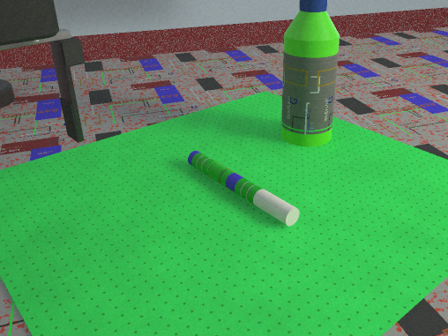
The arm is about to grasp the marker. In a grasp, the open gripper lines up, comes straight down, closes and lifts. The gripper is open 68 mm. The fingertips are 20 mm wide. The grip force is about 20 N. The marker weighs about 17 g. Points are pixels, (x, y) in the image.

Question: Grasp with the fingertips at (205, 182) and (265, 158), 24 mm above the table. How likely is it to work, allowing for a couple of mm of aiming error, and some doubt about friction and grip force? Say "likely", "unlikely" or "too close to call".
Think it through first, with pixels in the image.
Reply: Way in: clear.
Between the pads: nothing. They close 8 mm short of it.
Answer: unlikely
